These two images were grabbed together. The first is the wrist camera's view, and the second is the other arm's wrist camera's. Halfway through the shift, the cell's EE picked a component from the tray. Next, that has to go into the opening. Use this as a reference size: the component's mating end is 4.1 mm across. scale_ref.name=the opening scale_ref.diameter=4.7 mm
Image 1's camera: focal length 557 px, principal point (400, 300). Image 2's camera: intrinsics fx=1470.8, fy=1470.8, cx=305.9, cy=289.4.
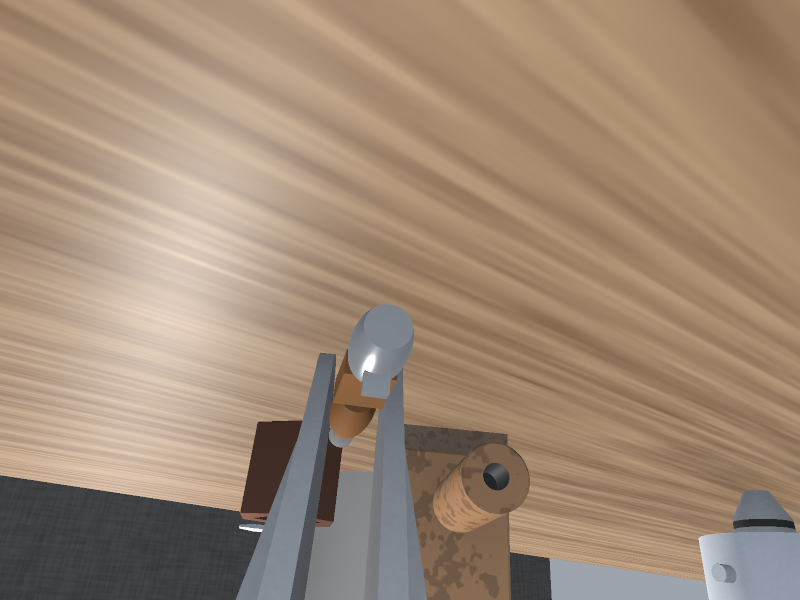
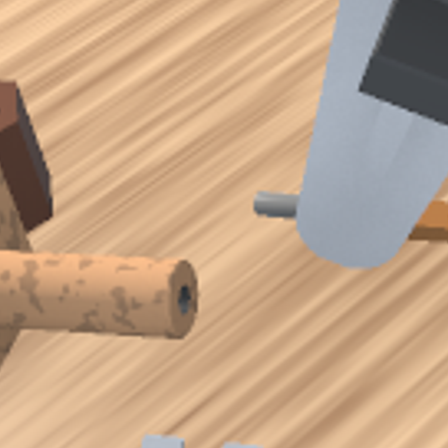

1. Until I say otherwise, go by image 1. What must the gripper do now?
Swing the component's rear end 5° to the left, pivoting on its tip. Move the component 27.5 mm to the right and 5.7 mm toward the bottom of the picture. Then guide it straight in.
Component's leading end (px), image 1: (340, 435)
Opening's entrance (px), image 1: (496, 476)
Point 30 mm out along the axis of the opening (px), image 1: (555, 432)
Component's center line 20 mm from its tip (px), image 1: (355, 401)
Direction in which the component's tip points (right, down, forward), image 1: [-0.20, 0.45, 0.87]
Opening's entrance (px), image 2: (184, 299)
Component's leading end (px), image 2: (258, 203)
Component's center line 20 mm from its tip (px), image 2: (370, 214)
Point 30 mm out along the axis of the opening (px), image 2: (372, 310)
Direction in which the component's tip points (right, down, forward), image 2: [-0.92, -0.11, 0.37]
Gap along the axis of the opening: 3.2 mm
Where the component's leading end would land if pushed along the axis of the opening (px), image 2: (240, 202)
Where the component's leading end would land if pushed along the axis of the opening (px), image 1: (340, 440)

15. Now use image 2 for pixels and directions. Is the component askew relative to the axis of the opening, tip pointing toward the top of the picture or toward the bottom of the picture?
Up

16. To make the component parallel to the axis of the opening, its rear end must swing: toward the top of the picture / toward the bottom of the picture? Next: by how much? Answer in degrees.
3° up
